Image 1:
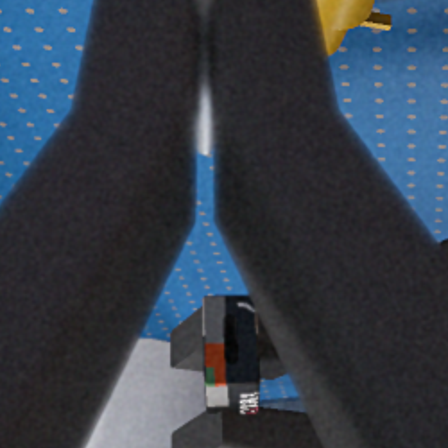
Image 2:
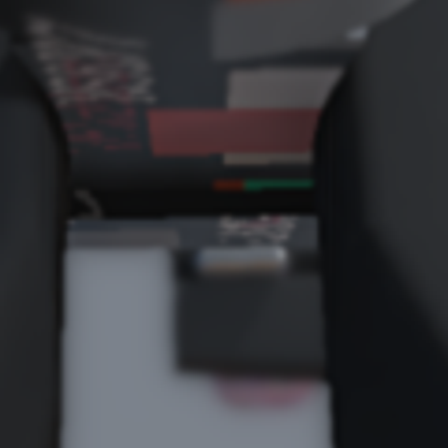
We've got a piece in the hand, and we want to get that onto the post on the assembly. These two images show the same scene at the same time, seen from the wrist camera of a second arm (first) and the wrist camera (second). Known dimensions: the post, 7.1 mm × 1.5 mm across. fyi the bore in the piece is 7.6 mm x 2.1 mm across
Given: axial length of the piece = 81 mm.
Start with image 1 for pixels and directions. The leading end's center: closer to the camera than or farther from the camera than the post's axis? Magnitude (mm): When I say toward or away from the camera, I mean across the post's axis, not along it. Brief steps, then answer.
Leading end at [230, 338], post at [204, 122]
Gap along the axis ≈ 69.9 mm
Pushed straight on, it lands at [244, 114]
Its miss has a component of 9.4 px farther from the camera
Scale that way ≈ 9.4 px/mm
Offset = 9.4 / 9.4 = 1.0 mm
Final answer: farther, 1.0 mm
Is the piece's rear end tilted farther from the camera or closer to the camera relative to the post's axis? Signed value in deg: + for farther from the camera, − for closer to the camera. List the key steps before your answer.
Leading end at [230, 338]
30 mm back along its center line: [231, 400]
If it were straight, that would be at [227, 392]
The difference has a component of 7.3 px closer to the camera
At about 6.05 px/mm, that's 7.3 / 6.05 = 1.2 mm
Its rear end leans asin(1.2 / 30) = 2° that way, so its leading end points farther from the camera
Final answer: -2
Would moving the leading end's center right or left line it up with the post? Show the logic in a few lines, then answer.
Leading end at [230, 338], post at [204, 122]
Gap along the axis ≈ 69.9 mm
Pushed straight on, it lands at [244, 114]
Its miss has a component of 39.6 px right
Scale that way ≈ 10.59 px/mm
Offset = 39.6 / 10.59 = 3.7 mm
Final answer: left
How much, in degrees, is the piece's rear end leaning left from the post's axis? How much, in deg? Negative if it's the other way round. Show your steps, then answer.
Leading end at [230, 338]
30 mm back along its center line: [231, 400]
If it were straight, that would be at [227, 392]
The difference has a component of 4.1 px right
At about 5.93 px/mm, that's 4.1 / 5.93 = 0.7 mm
Its rear end leans asin(0.7 / 30) = 1° that way, so its leading end points left
Final answer: -1
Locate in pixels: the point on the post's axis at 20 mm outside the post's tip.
[204, 207]
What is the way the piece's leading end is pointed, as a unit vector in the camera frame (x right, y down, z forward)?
[-0.02, -0.57, -0.82]
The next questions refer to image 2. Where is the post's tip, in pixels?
[239, 258]
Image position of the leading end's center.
[191, 169]
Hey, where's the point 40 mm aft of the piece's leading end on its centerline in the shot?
[188, 4]
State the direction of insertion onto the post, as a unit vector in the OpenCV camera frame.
[0.04, 0.19, 0.98]
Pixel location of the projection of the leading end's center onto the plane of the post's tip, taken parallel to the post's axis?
[231, 306]
